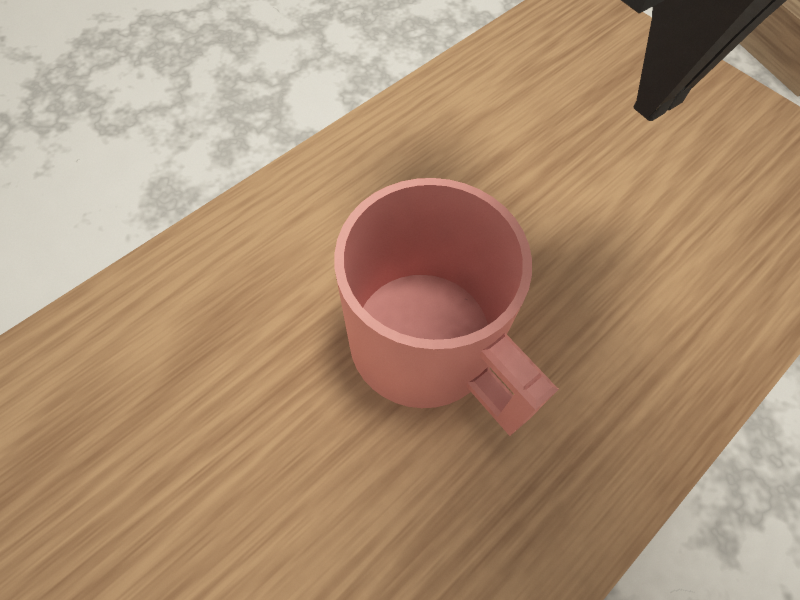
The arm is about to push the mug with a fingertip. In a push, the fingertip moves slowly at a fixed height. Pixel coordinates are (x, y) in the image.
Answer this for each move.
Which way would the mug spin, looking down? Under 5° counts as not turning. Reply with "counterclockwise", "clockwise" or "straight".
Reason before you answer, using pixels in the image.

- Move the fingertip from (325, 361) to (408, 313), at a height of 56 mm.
Center of mass: (434, 317)
The line of the push goes through the center of mass.
That leaves almost no lever to turn it.
Answer: straight
